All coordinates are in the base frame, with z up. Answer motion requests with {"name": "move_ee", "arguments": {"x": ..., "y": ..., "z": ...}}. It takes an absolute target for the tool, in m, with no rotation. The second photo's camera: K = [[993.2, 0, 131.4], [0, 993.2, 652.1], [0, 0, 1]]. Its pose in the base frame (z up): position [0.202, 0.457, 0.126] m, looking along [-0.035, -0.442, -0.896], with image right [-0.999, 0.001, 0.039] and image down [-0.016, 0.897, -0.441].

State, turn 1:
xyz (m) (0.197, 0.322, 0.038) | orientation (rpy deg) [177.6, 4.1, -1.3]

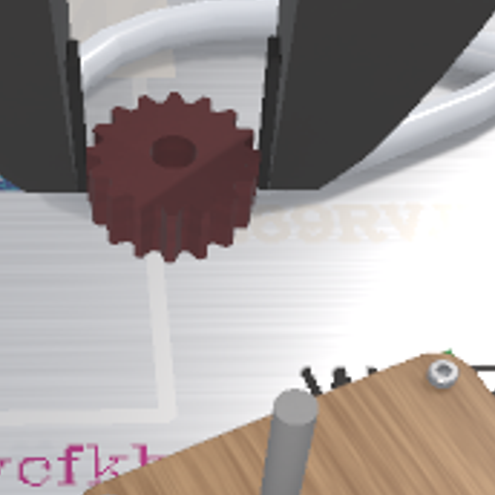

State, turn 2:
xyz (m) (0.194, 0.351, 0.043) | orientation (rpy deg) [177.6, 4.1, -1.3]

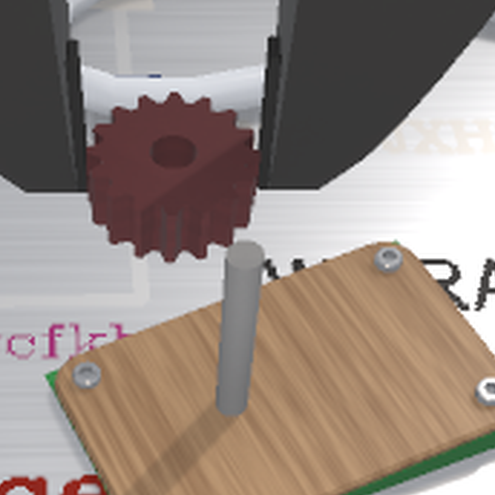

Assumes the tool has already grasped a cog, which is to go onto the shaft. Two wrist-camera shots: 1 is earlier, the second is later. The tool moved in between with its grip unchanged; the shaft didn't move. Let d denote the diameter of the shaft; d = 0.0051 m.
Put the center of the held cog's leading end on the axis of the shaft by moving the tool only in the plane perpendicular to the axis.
{"name": "move_ee", "arguments": {"x": 0.184, "y": 0.353, "z": 0.044}}
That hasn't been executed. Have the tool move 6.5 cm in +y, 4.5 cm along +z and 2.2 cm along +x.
{"name": "move_ee", "arguments": {"x": 0.216, "y": 0.416, "z": 0.088}}
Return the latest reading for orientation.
[177.6, 4.1, -1.3]
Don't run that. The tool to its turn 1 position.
{"name": "move_ee", "arguments": {"x": 0.197, "y": 0.322, "z": 0.038}}
